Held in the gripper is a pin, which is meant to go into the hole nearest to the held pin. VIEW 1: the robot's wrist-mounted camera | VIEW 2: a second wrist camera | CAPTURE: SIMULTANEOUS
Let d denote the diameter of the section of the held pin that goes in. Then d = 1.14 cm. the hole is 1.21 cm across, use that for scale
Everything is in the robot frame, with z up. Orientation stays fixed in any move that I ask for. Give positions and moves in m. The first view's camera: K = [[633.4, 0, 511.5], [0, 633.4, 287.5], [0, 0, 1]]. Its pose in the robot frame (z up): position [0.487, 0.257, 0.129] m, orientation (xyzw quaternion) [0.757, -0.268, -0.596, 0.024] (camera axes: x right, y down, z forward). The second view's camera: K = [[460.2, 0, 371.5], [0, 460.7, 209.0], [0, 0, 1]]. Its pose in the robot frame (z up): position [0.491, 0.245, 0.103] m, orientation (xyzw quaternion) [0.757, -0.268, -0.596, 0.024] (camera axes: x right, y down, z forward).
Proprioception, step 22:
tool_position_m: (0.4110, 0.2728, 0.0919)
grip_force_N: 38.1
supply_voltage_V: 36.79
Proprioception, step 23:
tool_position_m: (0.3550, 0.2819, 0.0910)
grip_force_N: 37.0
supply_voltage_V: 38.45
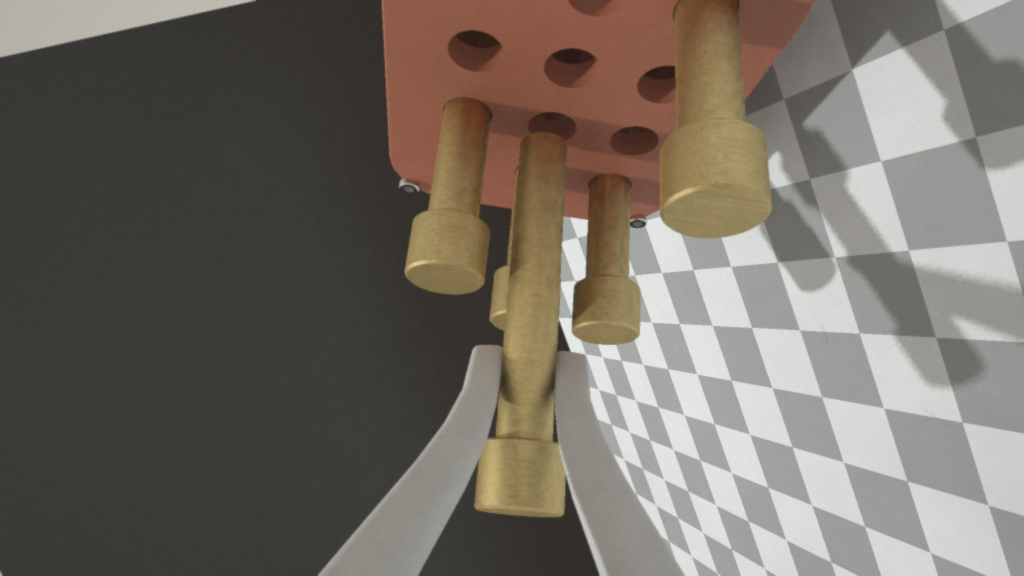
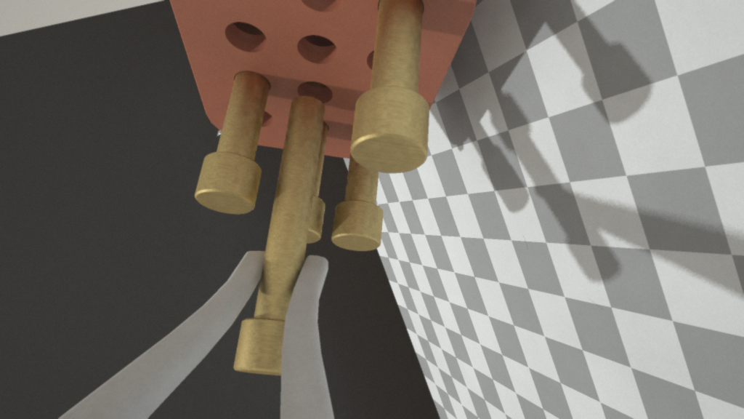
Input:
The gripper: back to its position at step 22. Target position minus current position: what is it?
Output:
(0.0560, -0.0091, 0.0009)

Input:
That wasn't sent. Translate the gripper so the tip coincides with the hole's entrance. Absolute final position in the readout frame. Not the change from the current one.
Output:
(0.3559, 0.2839, 0.0880)

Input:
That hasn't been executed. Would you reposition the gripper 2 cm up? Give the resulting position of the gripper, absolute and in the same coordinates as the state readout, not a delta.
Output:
(0.3550, 0.2819, 0.1110)
